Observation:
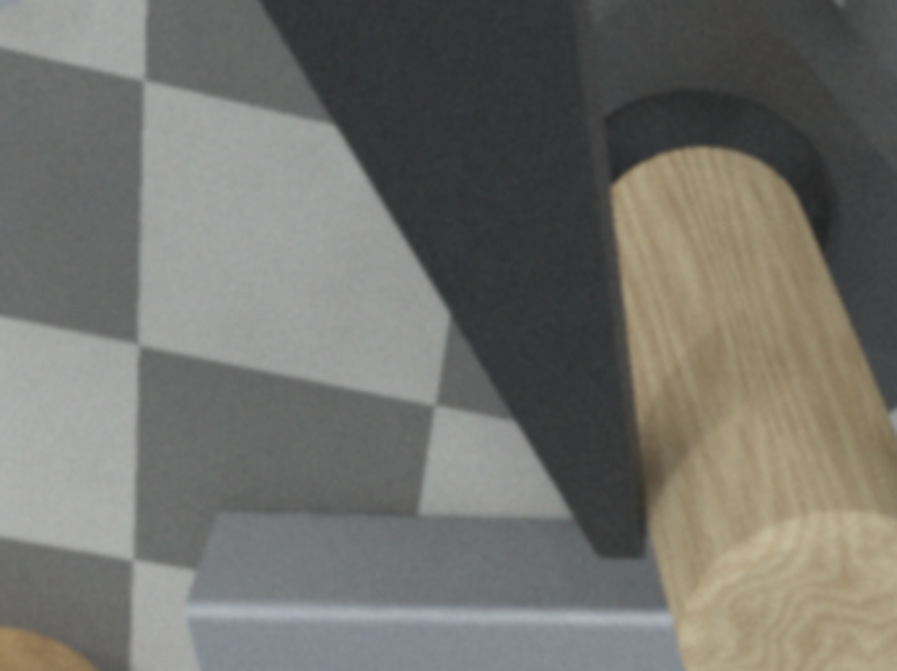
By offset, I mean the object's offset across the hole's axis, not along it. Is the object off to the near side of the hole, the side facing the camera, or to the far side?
near

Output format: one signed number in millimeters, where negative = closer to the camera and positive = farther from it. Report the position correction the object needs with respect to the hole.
2.1

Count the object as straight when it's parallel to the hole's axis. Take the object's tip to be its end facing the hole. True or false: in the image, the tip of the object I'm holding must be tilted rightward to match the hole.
True
